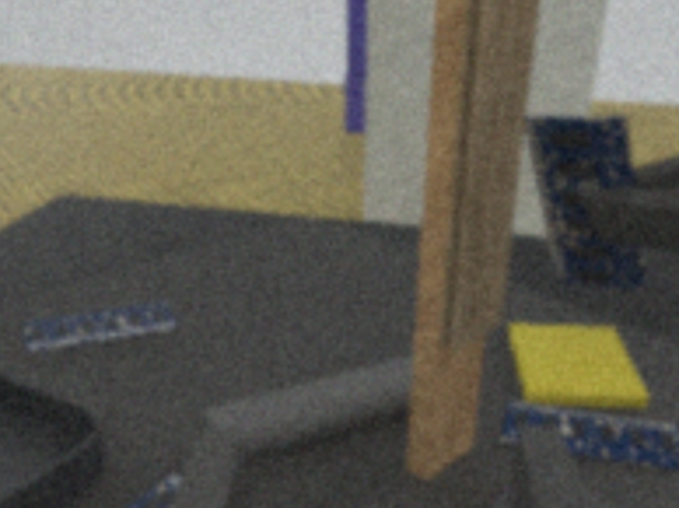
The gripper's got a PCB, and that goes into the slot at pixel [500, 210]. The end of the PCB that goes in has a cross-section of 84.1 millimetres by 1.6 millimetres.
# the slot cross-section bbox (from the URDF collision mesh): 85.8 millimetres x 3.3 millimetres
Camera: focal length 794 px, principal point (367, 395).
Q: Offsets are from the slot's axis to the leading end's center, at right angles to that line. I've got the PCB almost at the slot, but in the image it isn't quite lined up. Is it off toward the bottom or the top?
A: top
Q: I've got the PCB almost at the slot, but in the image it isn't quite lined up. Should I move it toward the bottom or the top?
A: bottom
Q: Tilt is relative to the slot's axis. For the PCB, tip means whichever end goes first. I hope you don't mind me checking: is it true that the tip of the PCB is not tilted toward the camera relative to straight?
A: No
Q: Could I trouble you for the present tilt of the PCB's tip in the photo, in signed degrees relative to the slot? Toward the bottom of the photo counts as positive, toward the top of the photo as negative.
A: +10.5°
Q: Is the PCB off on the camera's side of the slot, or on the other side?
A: the other side
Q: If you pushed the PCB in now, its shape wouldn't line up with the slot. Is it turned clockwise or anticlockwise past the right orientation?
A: It's turned anticlockwise past it.
